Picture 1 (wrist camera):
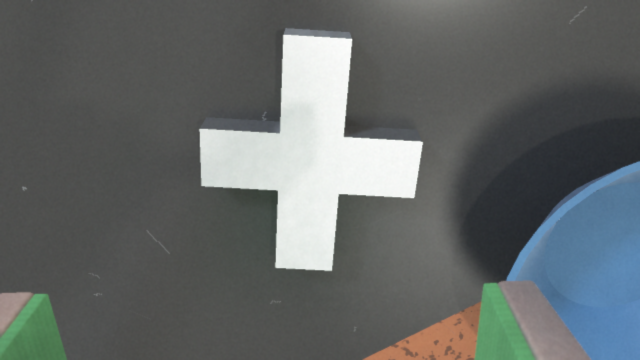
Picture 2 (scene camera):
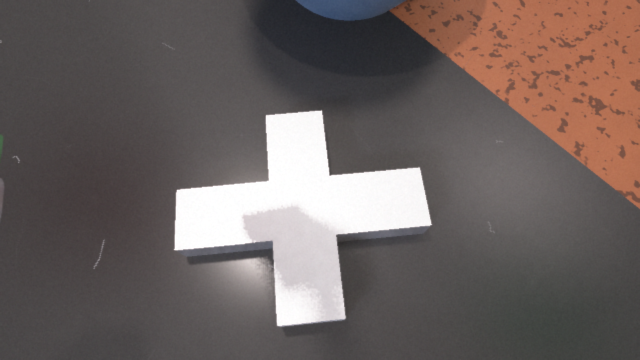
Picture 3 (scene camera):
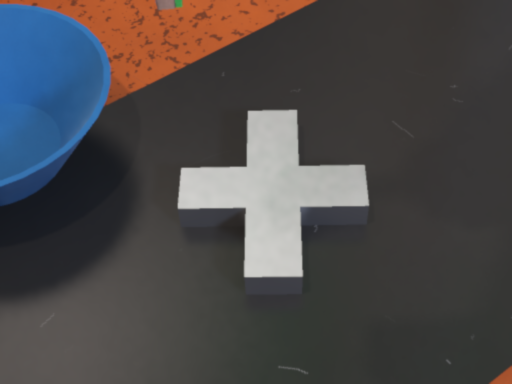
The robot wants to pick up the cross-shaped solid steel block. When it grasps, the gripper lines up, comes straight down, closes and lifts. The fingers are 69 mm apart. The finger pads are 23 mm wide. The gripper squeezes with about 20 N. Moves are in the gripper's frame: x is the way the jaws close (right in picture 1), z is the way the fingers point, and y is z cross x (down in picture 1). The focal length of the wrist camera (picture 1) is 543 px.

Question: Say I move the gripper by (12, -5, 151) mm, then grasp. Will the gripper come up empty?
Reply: No

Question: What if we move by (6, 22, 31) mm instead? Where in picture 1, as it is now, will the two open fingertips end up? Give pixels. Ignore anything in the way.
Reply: (165, 327) and (455, 321)

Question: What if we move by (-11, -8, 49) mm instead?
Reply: (97, 184) and (379, 177)
